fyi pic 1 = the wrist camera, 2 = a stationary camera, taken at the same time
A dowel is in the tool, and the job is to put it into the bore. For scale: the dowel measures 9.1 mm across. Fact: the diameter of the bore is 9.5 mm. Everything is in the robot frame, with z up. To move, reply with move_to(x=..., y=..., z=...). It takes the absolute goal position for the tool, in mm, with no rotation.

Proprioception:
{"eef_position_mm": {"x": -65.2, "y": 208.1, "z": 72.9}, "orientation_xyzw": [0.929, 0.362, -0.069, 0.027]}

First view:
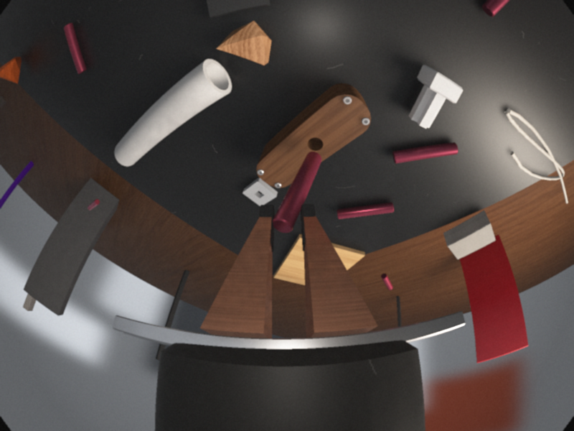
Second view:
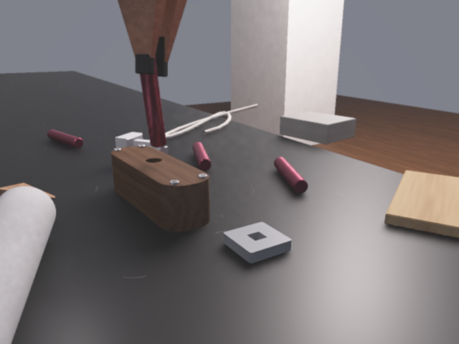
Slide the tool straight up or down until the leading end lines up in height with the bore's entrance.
move_to(x=-65.2, y=208.1, z=63.3)
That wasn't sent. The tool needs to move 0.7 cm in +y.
move_to(x=-65.2, y=215.1, z=72.9)
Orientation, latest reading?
[0.929, 0.362, -0.069, 0.027]
